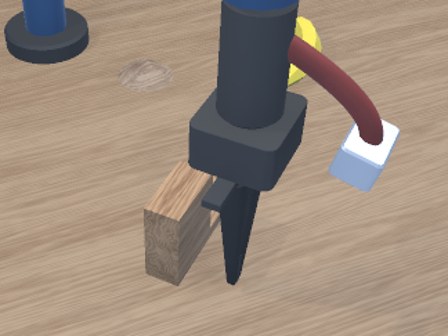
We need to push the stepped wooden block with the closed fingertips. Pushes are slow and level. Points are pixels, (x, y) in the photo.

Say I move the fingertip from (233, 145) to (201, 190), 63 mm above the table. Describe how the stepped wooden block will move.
It slides, and turns clockwise by about 10° (seen from above).

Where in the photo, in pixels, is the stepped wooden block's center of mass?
(186, 218)

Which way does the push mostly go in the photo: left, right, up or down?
down
